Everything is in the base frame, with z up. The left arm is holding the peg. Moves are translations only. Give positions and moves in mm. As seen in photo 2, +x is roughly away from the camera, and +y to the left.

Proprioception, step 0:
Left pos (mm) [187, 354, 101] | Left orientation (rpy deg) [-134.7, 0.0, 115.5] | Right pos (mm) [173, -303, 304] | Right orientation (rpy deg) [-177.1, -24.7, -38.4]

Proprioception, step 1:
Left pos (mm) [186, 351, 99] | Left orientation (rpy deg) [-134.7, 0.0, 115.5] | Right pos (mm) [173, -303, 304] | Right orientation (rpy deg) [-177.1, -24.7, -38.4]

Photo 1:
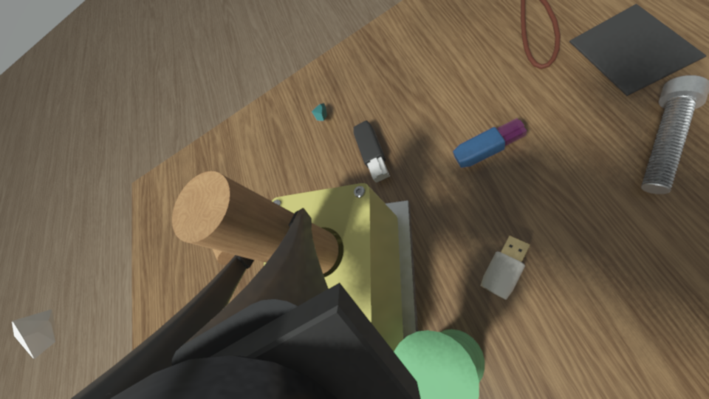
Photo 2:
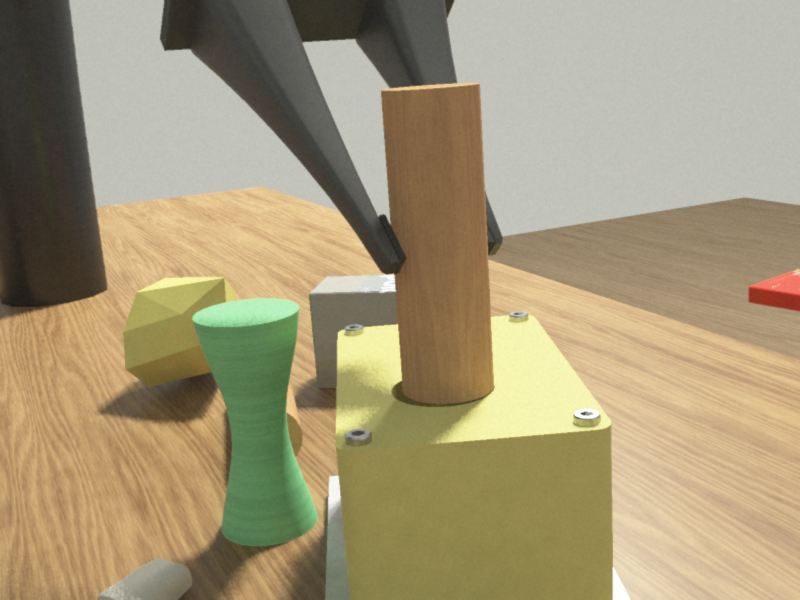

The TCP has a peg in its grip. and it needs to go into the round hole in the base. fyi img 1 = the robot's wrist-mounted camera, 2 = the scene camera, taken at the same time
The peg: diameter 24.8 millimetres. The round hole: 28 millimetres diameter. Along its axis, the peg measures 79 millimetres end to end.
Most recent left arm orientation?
[-134.7, 0.0, 115.5]
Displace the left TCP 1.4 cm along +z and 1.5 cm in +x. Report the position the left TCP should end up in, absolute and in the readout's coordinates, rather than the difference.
[201, 351, 113]
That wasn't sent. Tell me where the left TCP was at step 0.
[187, 354, 101]
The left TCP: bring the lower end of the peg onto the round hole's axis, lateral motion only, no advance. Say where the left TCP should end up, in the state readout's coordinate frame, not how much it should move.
[186, 352, 99]
